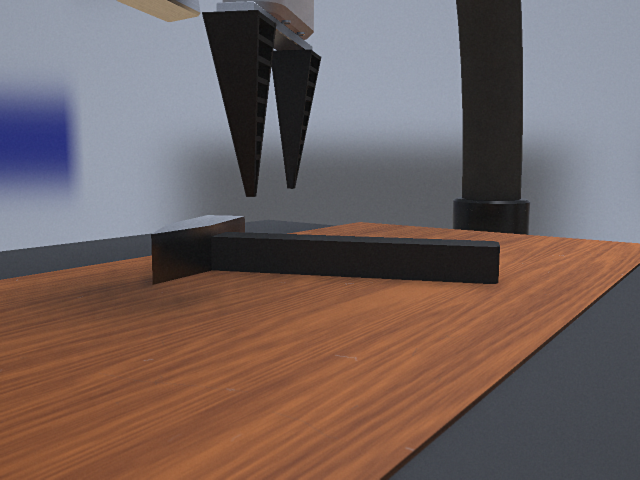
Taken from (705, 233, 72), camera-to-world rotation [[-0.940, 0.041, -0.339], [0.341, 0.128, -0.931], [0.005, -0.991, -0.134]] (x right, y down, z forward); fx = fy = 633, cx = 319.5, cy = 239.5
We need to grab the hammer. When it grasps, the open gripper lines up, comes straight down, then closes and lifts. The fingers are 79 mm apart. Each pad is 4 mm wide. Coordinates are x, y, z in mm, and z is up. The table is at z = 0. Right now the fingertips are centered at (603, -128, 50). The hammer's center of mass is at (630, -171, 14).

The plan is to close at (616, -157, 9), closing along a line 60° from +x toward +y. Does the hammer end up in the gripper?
Yes
